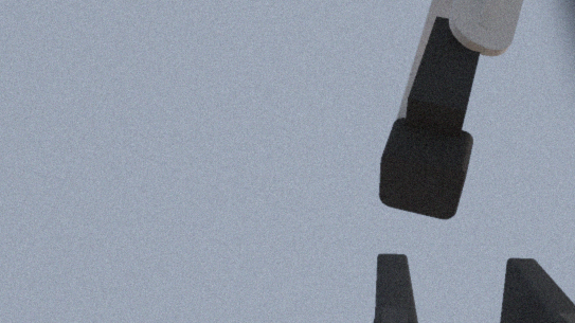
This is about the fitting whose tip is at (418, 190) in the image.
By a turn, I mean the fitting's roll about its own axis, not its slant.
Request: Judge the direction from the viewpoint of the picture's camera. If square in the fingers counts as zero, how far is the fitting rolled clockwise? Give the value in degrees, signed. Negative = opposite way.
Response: -17

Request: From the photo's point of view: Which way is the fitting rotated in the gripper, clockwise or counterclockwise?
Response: Counterclockwise
